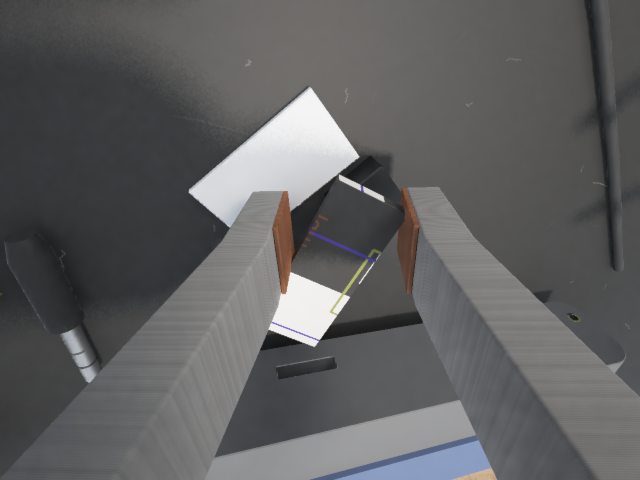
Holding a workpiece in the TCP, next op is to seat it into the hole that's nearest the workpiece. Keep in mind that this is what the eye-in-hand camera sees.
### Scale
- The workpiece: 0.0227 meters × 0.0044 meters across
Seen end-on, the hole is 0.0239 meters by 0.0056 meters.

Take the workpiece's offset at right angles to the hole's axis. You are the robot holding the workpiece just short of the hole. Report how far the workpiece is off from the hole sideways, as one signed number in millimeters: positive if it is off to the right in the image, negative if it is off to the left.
-8.3 mm

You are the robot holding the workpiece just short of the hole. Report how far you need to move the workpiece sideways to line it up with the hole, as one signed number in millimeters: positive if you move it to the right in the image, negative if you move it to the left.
+8.3 mm

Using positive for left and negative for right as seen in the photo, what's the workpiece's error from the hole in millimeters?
+8.3 mm

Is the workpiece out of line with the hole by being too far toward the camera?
Yes

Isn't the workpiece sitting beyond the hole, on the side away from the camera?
No

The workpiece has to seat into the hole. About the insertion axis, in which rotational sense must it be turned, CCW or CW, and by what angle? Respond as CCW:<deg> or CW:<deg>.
CCW:18

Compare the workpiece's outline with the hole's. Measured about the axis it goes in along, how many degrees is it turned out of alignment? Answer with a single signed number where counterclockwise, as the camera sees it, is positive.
-18 degrees

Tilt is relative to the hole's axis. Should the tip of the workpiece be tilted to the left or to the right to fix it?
The tip should be tilted to the right.
